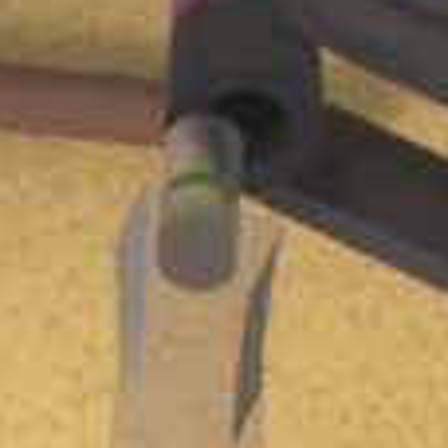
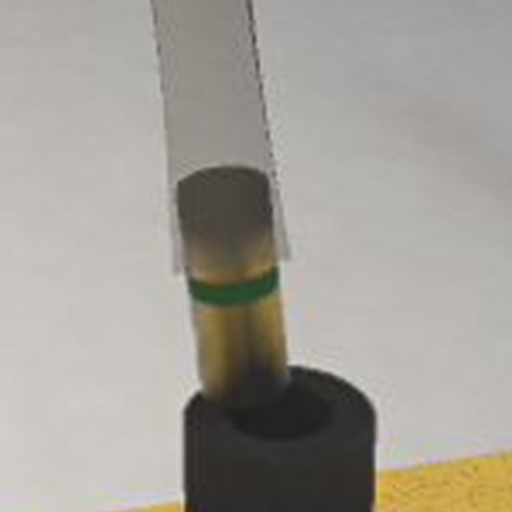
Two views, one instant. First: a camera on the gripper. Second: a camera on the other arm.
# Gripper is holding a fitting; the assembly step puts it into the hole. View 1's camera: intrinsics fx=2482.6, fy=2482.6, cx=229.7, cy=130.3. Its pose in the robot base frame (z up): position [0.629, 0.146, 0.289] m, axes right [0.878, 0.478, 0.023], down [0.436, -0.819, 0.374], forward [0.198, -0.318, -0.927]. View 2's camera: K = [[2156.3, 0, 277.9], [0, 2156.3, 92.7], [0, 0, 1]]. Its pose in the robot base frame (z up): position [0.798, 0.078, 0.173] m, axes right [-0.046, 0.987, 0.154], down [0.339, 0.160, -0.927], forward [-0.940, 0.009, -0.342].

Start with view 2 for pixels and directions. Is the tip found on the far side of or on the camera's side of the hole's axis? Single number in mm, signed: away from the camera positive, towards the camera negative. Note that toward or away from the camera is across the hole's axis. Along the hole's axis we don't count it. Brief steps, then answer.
View 2: tip at [245, 384], hole at [279, 410]
View 1: tip at [204, 142], hole at [245, 129]
Let g be the gap along the axis, d the offset away from view 2's camera, and s the offset to the right in view 2
s ≈ -2.3 mm
In view 2 it looks 1.7 mm out along the axis: 0.86 g + 0.52 d = 1.7
In view 1 it looks -3.3 mm across the axis (right is positive): -0.9 d + 0.44 s = -3.3
Solving: g = 0.4 mm, d = 2.5 mm
Final answer: 2.5

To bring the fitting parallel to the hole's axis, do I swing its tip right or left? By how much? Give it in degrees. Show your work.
Tip at [245, 384]
20 mm back along its center line: [214, 116]
If it were straight, that would be at [245, 113]
The difference has a component of 31.3 px left
At about 15.65 px/mm, that's 31.3 / 15.65 = 2.0 mm
Its back end leans asin(2.0 / 20) = 6° that way, so its tip points right
Final answer: 6° left

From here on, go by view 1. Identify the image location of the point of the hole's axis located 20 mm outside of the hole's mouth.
[246, 268]

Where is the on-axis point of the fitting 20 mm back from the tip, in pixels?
[193, 303]

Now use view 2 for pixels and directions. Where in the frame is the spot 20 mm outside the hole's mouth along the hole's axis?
[282, 136]

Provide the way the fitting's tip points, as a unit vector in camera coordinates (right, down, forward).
[0.09, 0.91, 0.40]

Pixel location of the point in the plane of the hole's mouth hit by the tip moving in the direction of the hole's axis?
[245, 390]

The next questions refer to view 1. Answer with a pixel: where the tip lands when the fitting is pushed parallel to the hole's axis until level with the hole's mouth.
[204, 139]
